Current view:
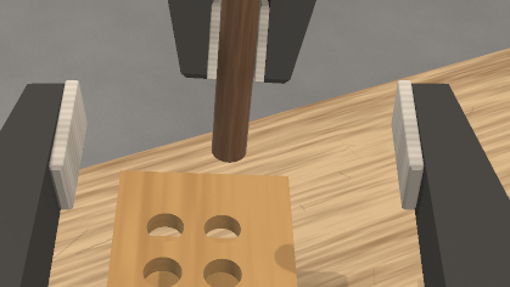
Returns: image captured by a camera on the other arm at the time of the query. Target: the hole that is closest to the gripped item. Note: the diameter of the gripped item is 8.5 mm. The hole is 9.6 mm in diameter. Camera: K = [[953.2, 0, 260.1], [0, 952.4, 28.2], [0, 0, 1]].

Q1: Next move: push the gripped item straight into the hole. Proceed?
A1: Yes. It's lined up and straight, so guide it straight in.
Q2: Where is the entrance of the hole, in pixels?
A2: (222, 228)
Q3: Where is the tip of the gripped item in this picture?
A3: (228, 153)
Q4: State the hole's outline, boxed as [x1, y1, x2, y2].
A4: [204, 215, 240, 242]
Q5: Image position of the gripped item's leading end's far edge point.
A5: (229, 144)
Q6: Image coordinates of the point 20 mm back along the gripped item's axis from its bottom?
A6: (233, 90)
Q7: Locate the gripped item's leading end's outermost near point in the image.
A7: (227, 162)
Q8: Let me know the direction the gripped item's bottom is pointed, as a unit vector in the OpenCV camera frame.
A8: [-0.08, 0.81, 0.58]
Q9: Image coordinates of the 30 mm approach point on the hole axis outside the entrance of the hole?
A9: (229, 143)
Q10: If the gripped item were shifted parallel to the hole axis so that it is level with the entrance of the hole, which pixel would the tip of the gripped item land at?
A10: (222, 229)
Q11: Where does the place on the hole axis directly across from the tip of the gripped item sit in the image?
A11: (228, 153)
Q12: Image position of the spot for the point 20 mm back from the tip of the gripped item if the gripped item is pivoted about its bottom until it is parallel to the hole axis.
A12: (233, 90)
